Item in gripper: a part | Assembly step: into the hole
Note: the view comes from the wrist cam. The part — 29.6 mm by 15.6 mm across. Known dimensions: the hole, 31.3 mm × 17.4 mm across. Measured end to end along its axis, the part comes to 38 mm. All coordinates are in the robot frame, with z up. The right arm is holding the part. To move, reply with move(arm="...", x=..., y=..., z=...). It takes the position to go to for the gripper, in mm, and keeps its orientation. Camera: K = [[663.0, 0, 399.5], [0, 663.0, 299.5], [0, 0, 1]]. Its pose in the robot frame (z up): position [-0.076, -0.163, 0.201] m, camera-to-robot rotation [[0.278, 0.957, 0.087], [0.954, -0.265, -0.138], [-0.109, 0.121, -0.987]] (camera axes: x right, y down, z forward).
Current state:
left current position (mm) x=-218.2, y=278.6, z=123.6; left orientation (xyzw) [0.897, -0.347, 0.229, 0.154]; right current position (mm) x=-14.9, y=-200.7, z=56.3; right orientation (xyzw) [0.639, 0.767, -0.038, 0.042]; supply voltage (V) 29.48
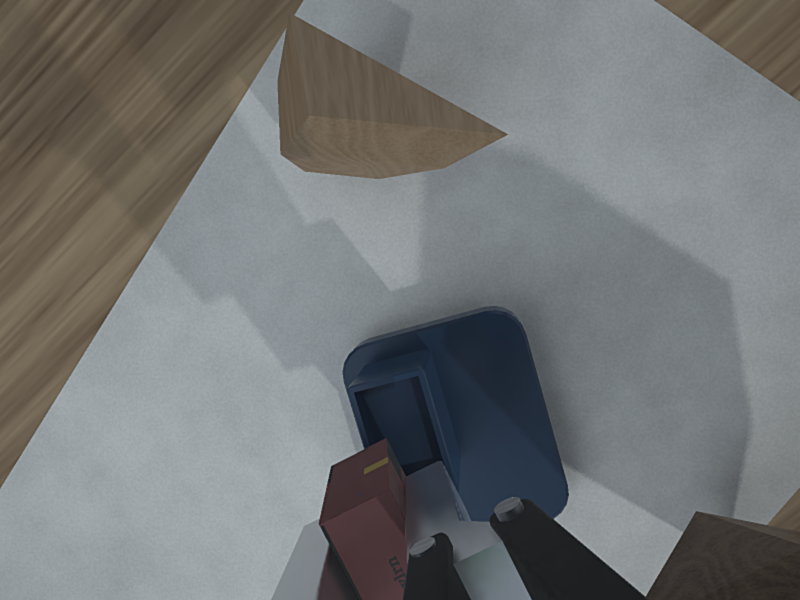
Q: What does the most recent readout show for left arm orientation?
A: [0.897, -0.347, 0.229, 0.154]
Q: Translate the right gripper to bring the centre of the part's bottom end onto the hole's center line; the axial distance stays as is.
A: move(arm="right", x=-27.9, y=-192.6, z=56.3)
